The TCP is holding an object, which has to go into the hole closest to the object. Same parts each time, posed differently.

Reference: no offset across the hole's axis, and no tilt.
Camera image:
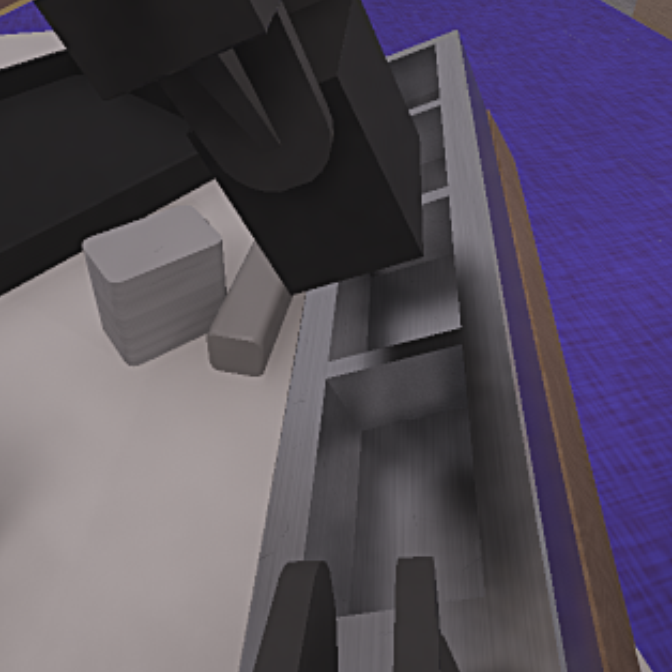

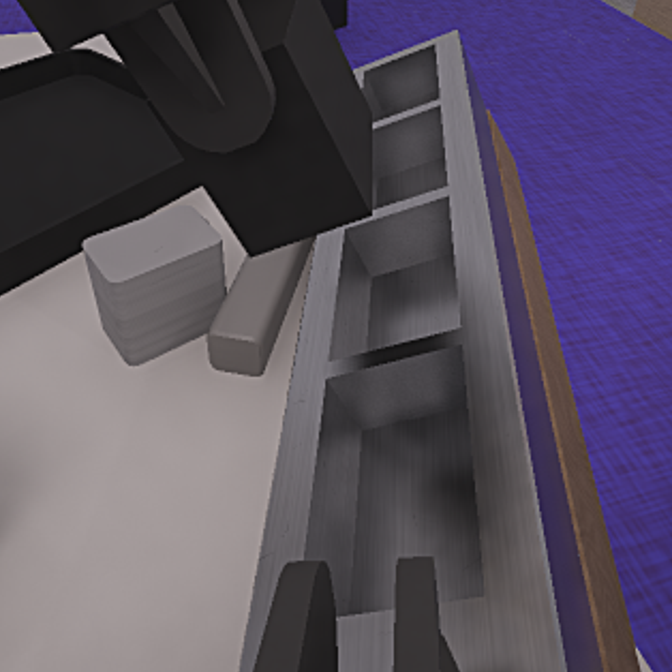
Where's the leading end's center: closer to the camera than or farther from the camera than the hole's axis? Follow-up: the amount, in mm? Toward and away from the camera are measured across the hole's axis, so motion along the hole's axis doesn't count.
Farther, 14.0 mm
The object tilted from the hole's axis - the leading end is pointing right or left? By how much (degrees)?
0 deg
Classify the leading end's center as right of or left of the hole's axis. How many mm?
Left, 5.8 mm
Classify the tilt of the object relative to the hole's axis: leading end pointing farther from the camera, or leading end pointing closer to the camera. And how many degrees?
0 deg
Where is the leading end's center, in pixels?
(317, 179)
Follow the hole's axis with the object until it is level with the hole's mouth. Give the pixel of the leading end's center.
(358, 253)
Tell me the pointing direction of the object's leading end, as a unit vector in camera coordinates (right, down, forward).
[0.40, 0.75, 0.53]

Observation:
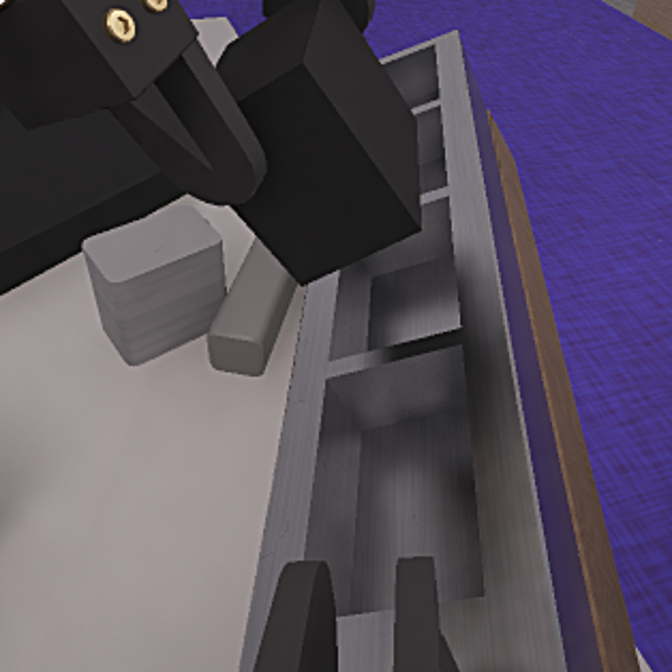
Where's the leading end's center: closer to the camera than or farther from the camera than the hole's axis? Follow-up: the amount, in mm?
Farther, 2.9 mm
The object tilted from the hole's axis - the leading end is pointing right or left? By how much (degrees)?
Right, 9 deg
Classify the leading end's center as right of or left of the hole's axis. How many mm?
Right, 1.9 mm
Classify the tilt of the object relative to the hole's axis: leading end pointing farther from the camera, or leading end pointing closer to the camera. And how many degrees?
Closer, 3 deg
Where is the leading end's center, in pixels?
(364, 195)
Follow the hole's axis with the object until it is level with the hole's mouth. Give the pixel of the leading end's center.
(397, 261)
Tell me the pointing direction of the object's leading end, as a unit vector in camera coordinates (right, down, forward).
[0.54, 0.70, 0.48]

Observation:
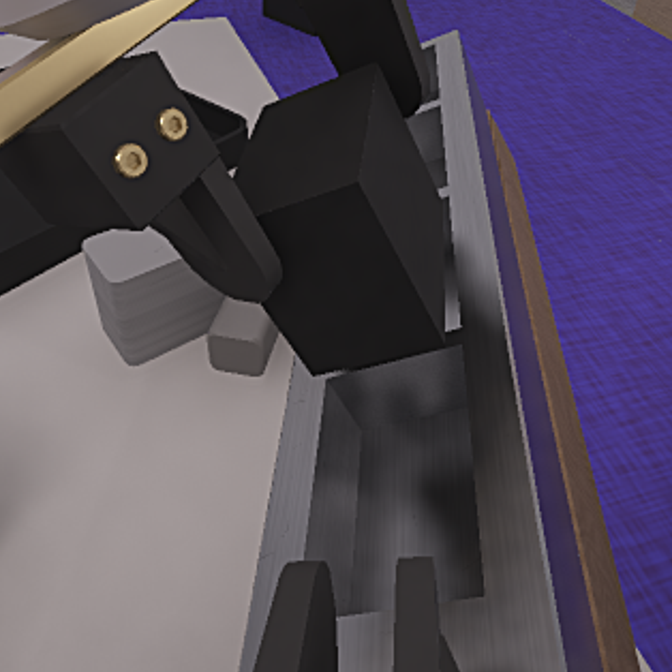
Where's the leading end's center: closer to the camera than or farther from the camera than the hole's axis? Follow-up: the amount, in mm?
Closer, 9.3 mm
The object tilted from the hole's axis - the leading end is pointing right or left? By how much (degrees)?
Right, 1 deg
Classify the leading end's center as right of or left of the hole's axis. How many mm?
Left, 3.2 mm
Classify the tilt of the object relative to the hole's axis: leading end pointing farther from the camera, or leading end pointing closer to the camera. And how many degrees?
0 deg
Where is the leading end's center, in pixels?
(384, 281)
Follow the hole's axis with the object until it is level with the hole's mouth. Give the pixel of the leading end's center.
(393, 299)
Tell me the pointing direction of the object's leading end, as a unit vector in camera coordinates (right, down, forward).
[0.41, 0.74, 0.52]

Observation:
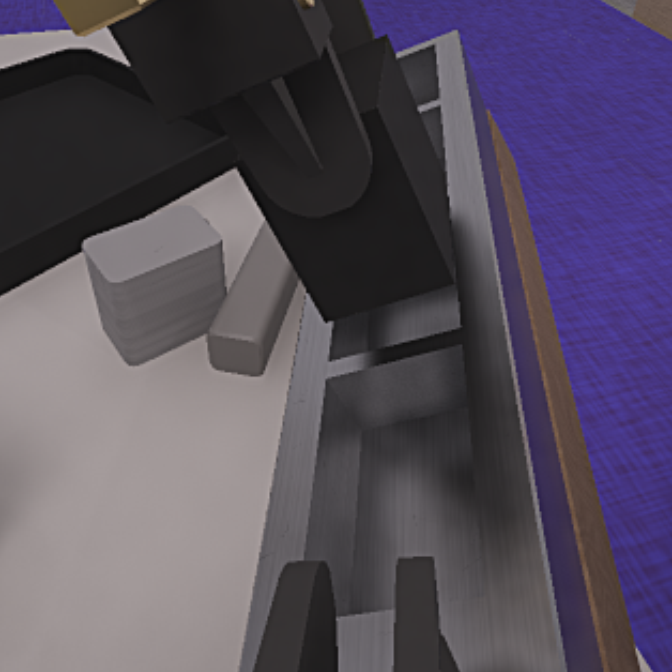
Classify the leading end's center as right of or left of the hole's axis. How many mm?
Right, 2.6 mm
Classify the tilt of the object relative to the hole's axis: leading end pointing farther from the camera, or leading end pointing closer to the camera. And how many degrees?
Closer, 5 deg
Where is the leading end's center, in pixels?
(392, 242)
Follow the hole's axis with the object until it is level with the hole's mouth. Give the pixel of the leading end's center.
(404, 267)
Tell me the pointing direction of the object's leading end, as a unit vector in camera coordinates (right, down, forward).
[0.40, 0.80, 0.45]

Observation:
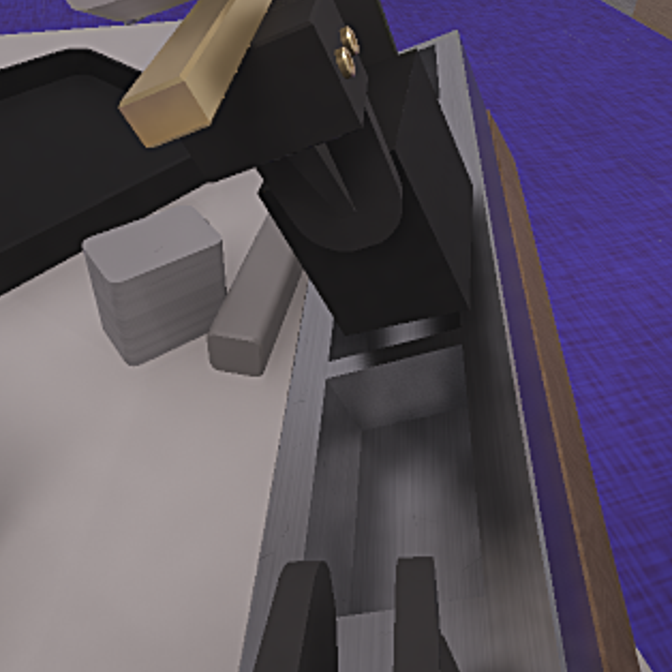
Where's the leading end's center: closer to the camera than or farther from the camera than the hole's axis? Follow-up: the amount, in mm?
Farther, 0.5 mm
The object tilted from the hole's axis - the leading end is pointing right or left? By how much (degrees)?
0 deg
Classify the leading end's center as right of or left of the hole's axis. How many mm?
Right, 6.1 mm
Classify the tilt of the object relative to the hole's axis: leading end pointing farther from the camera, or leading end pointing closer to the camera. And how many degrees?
Closer, 2 deg
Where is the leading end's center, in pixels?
(414, 254)
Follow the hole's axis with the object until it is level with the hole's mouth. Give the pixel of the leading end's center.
(416, 258)
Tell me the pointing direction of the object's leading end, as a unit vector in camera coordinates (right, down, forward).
[0.41, 0.77, 0.49]

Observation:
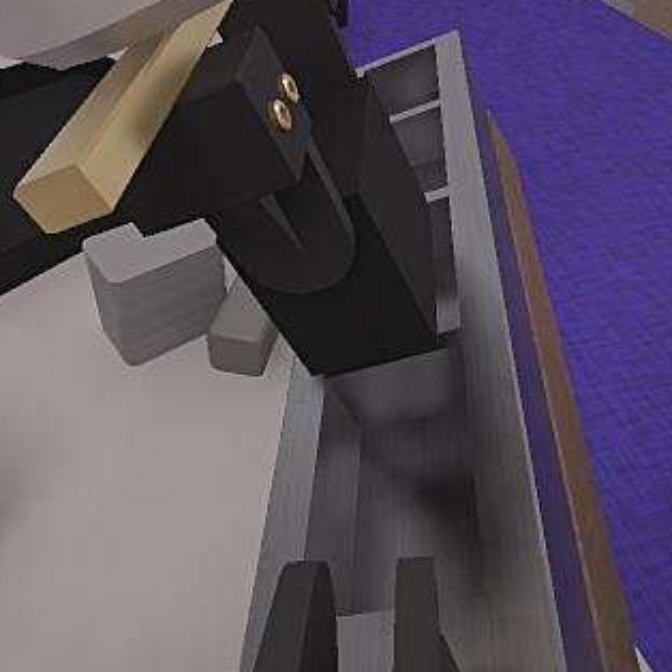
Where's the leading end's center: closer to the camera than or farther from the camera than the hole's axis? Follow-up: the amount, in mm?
Closer, 3.3 mm
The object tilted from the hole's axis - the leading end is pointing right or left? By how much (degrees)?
Right, 1 deg
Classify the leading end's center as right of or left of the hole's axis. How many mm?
Left, 5.2 mm
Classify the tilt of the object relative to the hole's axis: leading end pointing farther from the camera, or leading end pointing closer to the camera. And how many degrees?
Farther, 1 deg
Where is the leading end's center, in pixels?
(376, 284)
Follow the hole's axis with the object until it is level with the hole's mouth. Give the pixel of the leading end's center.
(378, 288)
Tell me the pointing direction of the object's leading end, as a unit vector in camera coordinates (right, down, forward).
[0.40, 0.74, 0.55]

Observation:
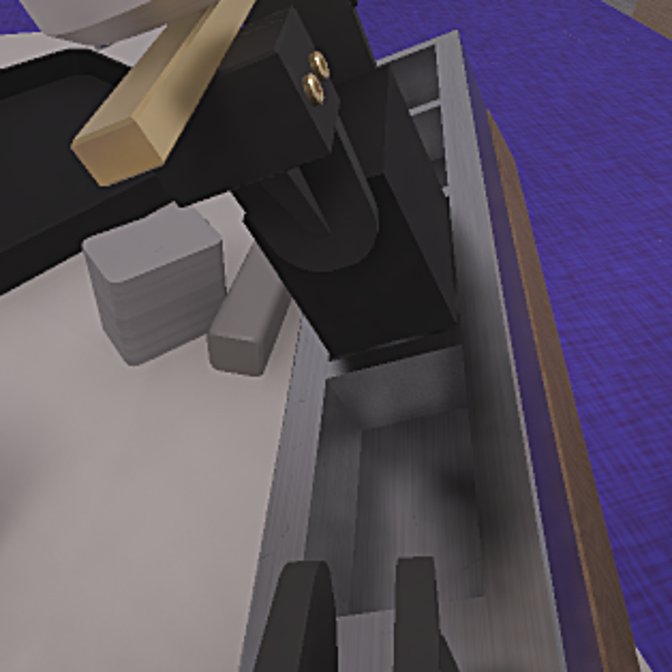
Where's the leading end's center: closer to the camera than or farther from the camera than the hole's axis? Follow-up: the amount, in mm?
0.0 mm
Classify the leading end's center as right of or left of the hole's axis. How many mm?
Right, 0.1 mm
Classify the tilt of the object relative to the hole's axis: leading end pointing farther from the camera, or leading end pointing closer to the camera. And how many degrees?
0 deg
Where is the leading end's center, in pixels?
(394, 270)
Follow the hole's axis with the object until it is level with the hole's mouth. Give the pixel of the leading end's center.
(394, 270)
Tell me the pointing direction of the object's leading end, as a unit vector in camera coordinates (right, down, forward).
[0.40, 0.75, 0.53]
